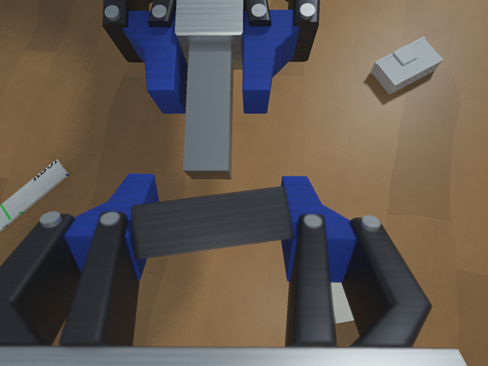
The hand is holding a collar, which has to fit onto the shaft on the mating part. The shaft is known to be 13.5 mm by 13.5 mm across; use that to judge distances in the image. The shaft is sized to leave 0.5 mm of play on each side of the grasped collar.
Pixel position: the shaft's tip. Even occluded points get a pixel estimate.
[208, 175]

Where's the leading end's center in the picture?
[214, 204]

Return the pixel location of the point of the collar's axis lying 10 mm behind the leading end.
[218, 235]

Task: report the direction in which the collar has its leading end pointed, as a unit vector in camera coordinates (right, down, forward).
[-0.13, -0.98, 0.18]

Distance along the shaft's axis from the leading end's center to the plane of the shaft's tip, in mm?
9.1 mm

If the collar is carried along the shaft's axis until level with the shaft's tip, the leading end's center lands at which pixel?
[215, 176]

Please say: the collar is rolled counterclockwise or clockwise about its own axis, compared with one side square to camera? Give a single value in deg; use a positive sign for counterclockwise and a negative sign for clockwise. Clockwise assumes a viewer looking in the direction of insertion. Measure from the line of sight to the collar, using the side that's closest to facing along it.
4

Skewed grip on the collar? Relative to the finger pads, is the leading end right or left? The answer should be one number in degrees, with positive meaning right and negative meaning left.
-8

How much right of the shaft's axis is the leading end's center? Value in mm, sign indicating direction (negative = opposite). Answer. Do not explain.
2.1

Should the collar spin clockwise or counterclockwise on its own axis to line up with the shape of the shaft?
counterclockwise

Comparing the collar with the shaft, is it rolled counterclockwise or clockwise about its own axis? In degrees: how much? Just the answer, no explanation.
clockwise, 3°

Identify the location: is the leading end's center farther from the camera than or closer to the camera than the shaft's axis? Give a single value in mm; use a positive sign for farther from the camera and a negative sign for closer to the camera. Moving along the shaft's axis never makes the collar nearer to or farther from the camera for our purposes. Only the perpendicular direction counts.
1.2
